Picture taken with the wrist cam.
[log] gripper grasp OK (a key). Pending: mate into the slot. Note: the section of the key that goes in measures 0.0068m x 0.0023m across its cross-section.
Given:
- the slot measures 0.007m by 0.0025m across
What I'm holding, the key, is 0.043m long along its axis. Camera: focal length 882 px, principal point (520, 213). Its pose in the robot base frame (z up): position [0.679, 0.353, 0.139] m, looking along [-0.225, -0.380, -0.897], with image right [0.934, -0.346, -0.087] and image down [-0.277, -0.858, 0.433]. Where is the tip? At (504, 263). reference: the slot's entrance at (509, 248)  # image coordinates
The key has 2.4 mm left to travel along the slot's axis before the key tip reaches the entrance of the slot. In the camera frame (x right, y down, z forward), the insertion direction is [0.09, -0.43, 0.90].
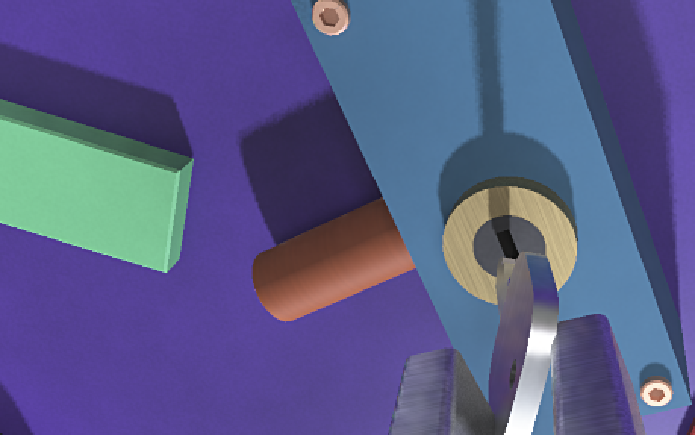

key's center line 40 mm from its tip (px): (526, 385)
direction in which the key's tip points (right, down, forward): [-0.09, -0.34, 0.94]
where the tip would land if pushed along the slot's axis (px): (506, 256)
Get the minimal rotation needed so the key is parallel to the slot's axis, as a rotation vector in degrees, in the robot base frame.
[2, -11, 0]
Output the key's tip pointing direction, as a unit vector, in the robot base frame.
[-0.20, -0.03, -0.98]
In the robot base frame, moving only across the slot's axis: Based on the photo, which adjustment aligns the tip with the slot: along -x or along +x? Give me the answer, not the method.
+x
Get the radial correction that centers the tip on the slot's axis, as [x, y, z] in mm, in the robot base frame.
[1.1, 1.3, 0.0]
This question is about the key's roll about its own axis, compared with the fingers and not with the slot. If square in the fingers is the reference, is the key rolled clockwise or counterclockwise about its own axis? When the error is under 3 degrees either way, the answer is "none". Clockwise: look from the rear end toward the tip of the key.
clockwise
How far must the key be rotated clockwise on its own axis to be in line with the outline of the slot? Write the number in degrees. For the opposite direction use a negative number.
-34
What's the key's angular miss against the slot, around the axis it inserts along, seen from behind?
34 degrees clockwise
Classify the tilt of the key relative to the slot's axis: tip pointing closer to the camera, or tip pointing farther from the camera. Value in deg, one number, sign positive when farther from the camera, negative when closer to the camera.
8
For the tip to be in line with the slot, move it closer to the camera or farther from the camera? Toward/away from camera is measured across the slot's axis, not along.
closer
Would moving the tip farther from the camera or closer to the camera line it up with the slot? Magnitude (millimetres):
closer, 2 mm
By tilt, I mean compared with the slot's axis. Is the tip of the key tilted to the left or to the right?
The tip is tilted to the left.
